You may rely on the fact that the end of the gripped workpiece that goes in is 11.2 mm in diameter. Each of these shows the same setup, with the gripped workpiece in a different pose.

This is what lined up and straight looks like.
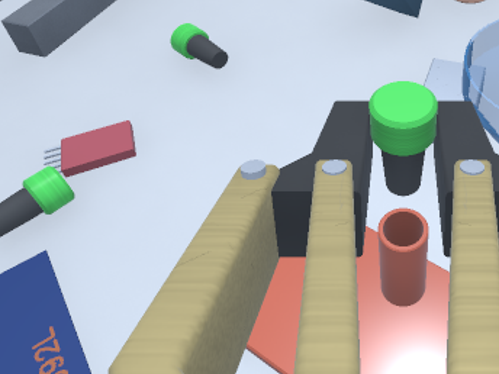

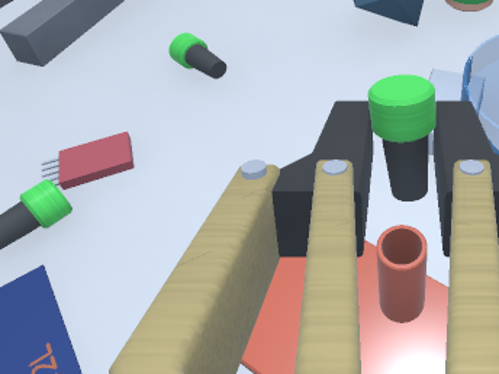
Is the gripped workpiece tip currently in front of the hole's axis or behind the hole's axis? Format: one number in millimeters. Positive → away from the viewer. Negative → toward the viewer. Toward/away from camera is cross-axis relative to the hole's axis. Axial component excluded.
0
